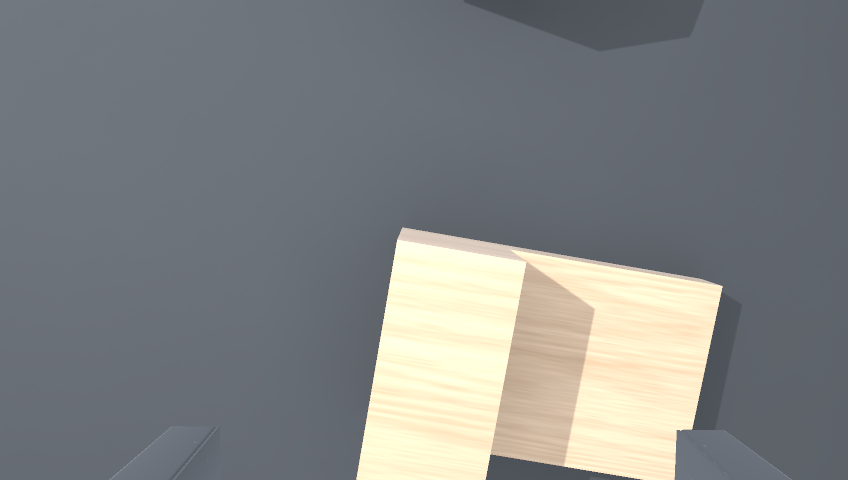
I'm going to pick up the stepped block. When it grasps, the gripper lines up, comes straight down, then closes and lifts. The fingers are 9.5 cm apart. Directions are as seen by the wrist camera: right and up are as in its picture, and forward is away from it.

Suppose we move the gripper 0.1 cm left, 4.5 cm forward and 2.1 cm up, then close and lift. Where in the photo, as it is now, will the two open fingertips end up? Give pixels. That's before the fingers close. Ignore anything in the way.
(268, 322) and (611, 325)

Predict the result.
It's held firmly, and lifts cleanly.

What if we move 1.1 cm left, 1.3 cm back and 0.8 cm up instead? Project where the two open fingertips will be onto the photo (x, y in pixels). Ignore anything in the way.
(138, 434) and (642, 437)
